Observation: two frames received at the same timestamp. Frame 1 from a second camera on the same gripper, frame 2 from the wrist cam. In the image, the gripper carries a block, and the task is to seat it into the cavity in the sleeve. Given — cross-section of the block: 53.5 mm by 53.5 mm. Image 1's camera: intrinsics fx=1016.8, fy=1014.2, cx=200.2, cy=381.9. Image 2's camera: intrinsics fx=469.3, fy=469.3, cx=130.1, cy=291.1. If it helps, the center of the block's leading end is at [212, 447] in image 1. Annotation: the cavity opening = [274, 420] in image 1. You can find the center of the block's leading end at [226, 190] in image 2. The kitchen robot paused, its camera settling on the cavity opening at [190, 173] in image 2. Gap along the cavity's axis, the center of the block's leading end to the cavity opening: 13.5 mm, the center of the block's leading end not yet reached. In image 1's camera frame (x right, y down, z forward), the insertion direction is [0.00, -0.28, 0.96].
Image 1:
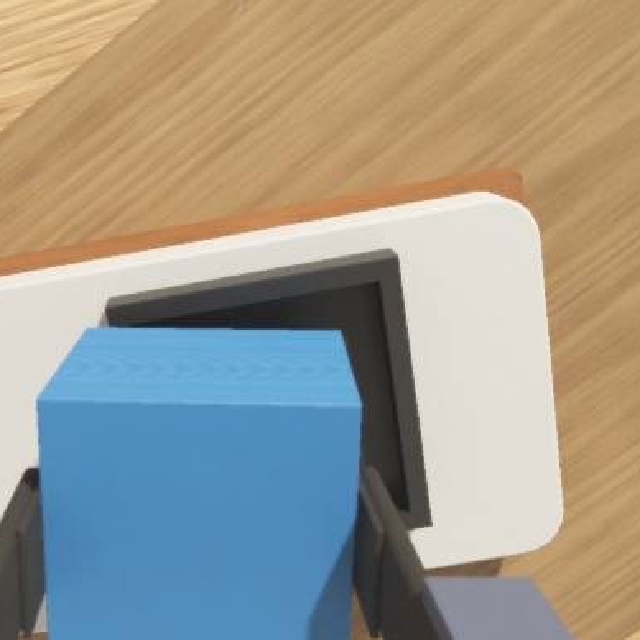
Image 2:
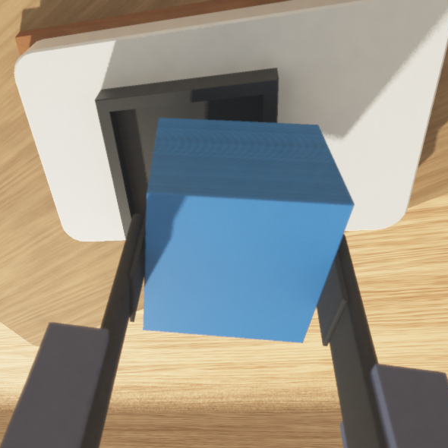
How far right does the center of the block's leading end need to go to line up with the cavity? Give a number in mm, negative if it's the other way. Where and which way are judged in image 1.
+14.6
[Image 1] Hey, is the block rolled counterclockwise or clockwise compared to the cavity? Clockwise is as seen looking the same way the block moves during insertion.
clockwise
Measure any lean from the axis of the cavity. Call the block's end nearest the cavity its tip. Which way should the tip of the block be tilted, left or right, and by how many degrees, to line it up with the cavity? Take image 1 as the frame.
Left, 4 degrees
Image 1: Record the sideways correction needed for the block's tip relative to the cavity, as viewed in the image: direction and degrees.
Left, 4°
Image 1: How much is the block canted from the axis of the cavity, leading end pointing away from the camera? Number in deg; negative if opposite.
0
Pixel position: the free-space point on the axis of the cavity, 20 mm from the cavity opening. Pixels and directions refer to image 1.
[280, 450]
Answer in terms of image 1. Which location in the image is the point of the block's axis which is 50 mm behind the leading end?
[197, 549]
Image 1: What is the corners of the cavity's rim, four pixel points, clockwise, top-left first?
[129, 324], [380, 280], [410, 512], [175, 550]
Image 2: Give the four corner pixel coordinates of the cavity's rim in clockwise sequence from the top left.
[109, 111], [264, 94], [262, 228], [134, 233]
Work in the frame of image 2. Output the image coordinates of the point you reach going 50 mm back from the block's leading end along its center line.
[233, 275]
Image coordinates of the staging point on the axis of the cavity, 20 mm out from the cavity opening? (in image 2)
[186, 199]
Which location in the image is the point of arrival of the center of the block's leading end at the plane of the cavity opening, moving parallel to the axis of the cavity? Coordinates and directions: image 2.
[227, 172]
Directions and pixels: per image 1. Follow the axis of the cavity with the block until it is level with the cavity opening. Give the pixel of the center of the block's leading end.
[211, 427]
